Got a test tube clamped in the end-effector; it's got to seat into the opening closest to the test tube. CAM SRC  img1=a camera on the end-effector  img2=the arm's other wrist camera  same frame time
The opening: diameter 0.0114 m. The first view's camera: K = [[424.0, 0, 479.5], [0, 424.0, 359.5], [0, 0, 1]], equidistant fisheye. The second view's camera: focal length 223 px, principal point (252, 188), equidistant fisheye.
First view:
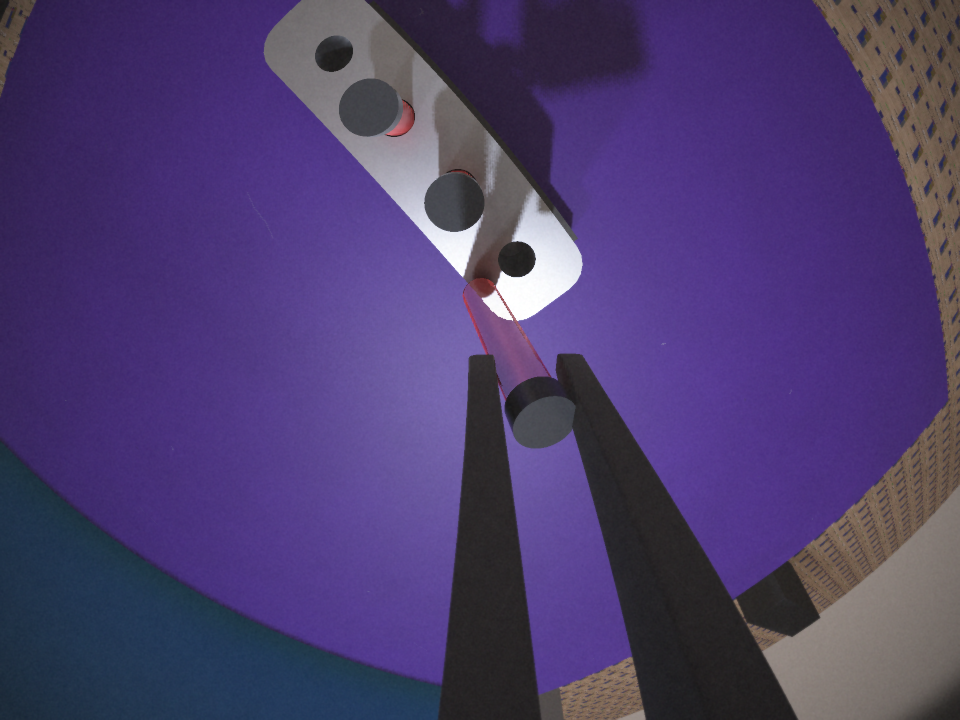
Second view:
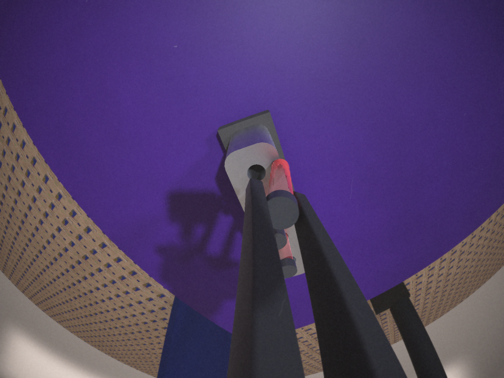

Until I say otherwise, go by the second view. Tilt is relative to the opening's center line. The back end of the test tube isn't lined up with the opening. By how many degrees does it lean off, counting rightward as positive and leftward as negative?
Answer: -6°
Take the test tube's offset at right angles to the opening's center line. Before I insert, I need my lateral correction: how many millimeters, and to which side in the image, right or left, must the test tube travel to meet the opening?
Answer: 14.7 mm, left
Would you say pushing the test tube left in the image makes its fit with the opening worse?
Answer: No
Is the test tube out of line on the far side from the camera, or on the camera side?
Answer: On the camera side, 1.8 mm.
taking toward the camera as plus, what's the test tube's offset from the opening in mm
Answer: +1.8 mm
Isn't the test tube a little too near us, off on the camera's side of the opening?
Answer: Yes
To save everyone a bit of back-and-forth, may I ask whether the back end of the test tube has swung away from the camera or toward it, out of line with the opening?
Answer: Toward
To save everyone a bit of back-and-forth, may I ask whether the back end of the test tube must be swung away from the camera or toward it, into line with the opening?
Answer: Away
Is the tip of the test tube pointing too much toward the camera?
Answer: No
